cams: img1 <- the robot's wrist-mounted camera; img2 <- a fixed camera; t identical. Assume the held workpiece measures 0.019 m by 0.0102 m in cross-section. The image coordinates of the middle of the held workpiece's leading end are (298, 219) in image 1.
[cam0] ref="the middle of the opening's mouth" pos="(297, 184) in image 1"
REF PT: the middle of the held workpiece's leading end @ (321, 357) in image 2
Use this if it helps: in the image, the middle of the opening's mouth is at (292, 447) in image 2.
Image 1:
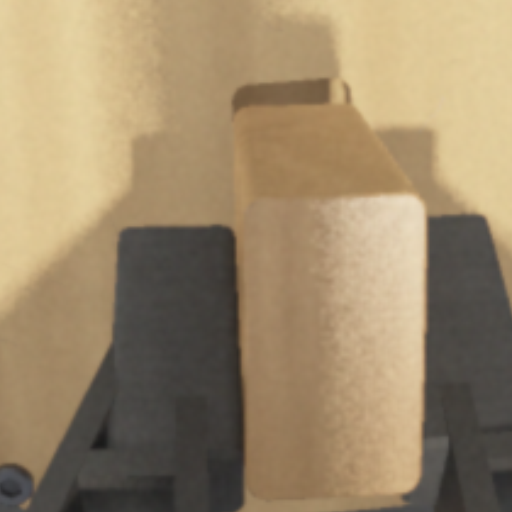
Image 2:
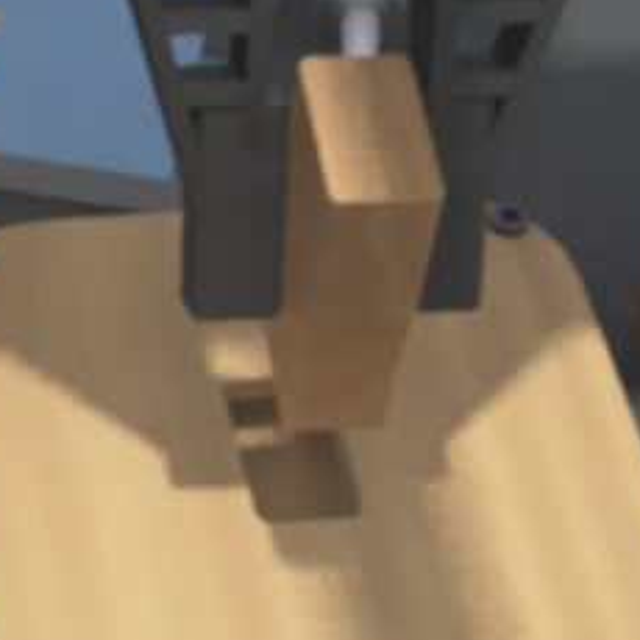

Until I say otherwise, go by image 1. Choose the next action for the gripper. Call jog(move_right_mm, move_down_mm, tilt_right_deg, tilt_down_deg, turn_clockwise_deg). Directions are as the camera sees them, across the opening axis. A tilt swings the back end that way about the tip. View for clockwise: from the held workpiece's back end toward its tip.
jog(1.0, 0.7, 0, 1, -3)
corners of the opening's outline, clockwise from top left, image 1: (230, 85), (350, 75), (361, 279), (244, 289)
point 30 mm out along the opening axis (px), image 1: (329, 292)
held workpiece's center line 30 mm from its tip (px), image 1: (334, 349)
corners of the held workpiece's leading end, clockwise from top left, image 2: (254, 288), (357, 285), (390, 429), (283, 432)
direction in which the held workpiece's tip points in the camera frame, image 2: [0.02, 0.62, 0.78]
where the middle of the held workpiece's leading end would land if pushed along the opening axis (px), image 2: (302, 452)
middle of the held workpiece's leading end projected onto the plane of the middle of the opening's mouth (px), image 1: (287, 177)
